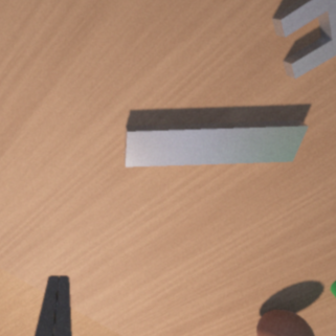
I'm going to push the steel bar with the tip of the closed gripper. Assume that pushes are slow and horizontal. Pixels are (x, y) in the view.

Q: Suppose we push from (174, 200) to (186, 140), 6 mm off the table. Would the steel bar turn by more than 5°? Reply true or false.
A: true
